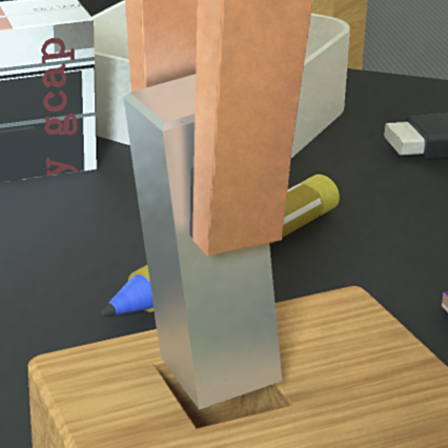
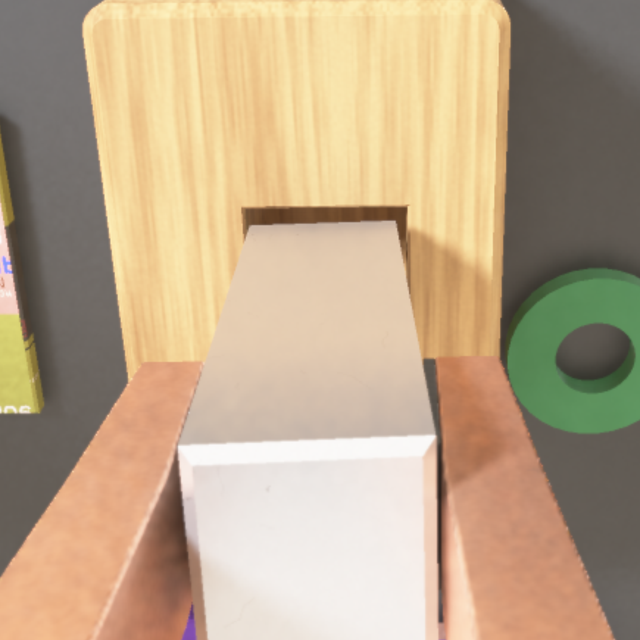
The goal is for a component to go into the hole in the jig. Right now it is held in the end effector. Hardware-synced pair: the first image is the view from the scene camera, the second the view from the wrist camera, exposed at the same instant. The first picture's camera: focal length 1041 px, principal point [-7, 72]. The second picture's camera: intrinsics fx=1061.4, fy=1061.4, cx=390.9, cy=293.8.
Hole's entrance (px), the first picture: [220, 383]
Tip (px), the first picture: [220, 372]
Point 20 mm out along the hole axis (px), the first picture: [222, 313]
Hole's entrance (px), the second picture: [328, 282]
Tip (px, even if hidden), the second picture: [326, 289]
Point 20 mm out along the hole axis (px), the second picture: [320, 343]
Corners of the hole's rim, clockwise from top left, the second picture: [244, 209], [407, 207], [408, 352], [254, 353]
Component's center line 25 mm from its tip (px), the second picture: [323, 350]
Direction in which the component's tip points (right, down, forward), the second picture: [-0.04, -0.32, 0.95]
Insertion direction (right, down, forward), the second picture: [0.00, -0.42, 0.91]
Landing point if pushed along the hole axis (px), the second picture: [327, 280]
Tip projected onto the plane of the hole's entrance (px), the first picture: [219, 384]

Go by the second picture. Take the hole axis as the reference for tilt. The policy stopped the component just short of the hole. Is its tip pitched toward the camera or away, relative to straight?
Its tip is pitched away from the camera.

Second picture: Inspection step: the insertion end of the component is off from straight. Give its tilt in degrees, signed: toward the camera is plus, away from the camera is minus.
-7°

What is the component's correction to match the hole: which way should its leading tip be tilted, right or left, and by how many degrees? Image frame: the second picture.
Right, 2 degrees

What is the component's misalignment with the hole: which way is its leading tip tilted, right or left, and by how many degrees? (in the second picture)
Left, 2 degrees

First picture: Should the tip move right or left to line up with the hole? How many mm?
0 mm
